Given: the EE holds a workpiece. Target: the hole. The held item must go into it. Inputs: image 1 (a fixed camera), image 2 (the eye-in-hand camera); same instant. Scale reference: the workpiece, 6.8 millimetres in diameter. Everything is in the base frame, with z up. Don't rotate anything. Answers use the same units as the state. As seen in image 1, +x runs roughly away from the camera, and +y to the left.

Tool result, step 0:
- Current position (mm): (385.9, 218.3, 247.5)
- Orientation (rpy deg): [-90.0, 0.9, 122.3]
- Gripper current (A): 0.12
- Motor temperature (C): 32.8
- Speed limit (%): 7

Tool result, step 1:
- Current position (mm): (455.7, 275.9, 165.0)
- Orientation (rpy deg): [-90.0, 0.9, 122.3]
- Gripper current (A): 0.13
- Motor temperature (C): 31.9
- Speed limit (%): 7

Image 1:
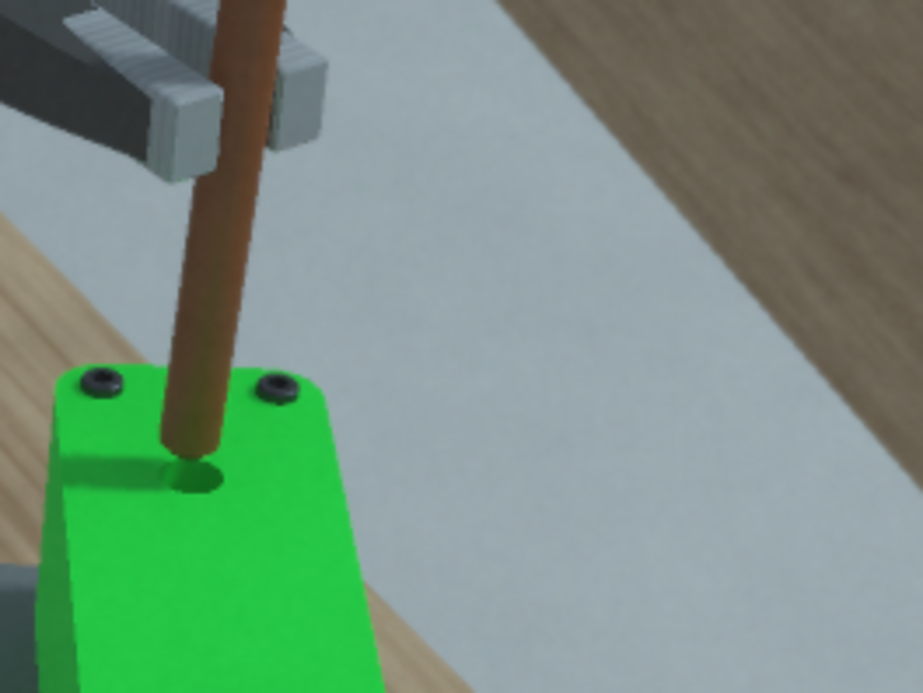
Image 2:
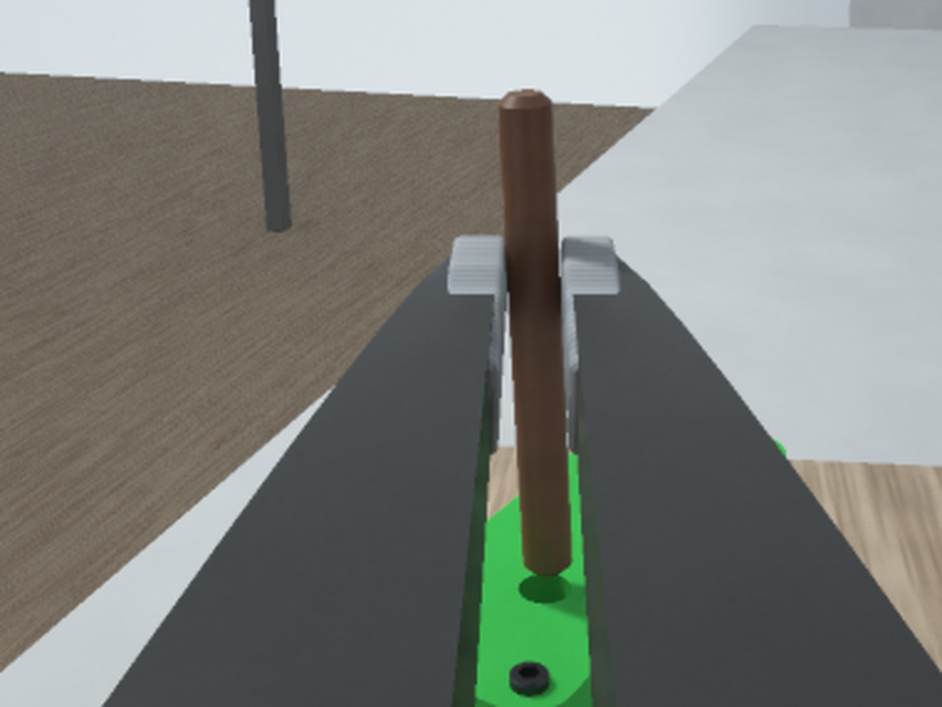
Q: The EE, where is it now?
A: (455.7, 275.9, 165.0)
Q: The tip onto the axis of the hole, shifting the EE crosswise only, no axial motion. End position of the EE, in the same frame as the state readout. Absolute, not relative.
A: (455.5, 275.2, 165.0)
